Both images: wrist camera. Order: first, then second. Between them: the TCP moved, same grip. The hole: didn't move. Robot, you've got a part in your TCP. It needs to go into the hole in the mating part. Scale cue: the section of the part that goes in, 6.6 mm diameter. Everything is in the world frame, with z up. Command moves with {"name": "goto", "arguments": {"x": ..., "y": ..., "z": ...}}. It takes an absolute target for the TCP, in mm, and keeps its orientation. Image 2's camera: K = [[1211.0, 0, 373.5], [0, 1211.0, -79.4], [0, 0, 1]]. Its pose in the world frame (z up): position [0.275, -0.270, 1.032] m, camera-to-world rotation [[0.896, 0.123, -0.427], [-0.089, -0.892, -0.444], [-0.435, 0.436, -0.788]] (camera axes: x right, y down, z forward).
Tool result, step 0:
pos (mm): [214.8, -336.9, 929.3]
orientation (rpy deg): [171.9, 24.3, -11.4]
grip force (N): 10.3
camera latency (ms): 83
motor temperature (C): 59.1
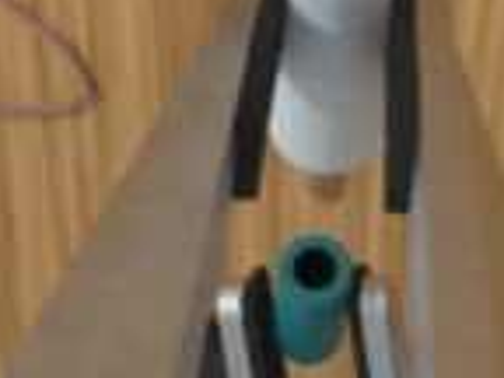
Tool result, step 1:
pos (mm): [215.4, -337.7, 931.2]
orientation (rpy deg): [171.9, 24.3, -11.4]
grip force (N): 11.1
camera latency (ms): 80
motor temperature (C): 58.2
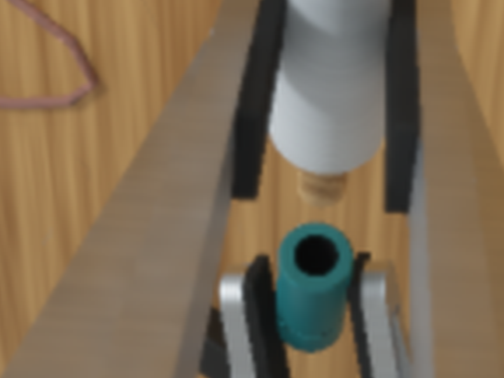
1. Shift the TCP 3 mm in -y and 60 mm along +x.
{"name": "goto", "arguments": {"x": 275.4, "y": -340.7, "z": 931.2}}

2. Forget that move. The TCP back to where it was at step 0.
{"name": "goto", "arguments": {"x": 214.8, "y": -336.9, "z": 929.3}}

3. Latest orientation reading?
[171.9, 24.3, -11.4]
